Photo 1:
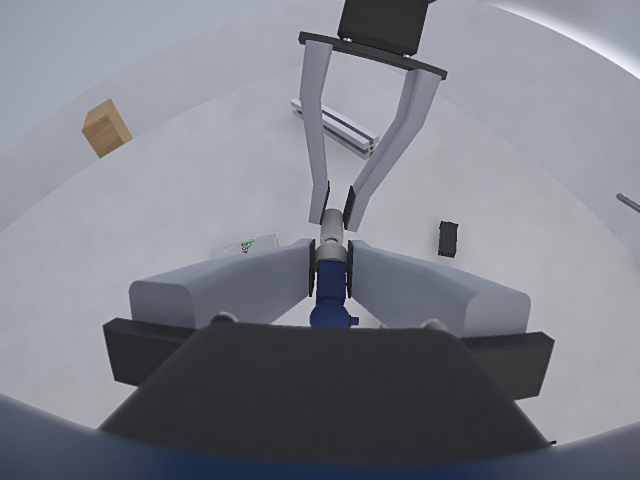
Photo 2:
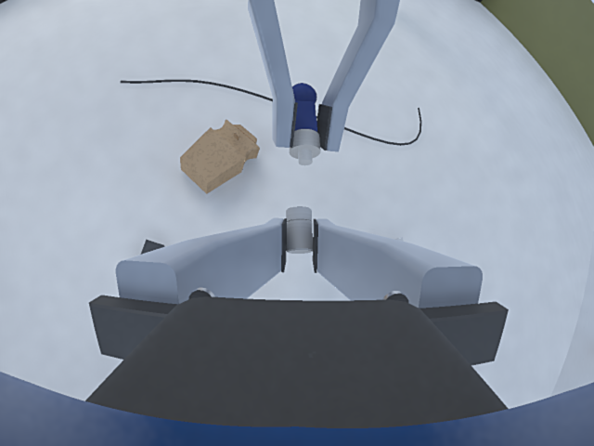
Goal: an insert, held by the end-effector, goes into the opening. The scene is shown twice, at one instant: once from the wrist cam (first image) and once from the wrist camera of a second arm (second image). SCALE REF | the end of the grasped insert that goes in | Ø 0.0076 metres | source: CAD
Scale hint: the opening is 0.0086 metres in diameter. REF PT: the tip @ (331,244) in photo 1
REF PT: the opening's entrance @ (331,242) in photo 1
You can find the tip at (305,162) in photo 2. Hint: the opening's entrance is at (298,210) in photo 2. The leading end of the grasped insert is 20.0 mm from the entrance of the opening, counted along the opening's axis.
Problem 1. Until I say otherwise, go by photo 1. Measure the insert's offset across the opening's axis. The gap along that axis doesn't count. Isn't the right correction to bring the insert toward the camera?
No
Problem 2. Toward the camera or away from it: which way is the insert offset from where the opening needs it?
Toward
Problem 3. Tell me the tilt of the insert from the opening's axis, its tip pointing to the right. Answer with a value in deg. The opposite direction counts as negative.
0
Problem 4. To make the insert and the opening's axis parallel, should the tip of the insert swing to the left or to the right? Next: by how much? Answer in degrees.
0 degrees
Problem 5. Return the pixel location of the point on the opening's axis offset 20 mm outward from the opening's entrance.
(330,267)
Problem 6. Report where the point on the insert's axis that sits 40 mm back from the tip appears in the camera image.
(329,310)
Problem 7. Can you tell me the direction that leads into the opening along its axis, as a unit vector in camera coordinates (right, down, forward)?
[0.05, -0.75, 0.66]
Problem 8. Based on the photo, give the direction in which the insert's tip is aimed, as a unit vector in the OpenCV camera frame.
[0.04, -0.75, 0.66]
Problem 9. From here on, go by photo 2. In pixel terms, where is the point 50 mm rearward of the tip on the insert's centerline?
(301,90)
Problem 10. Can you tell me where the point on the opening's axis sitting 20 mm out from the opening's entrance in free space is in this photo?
(297,177)
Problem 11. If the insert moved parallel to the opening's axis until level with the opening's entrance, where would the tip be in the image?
(306,198)
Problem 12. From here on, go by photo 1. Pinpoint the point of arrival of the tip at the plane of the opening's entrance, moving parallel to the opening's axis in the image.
(332,218)
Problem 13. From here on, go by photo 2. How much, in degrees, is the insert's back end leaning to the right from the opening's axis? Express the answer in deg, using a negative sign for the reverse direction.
0
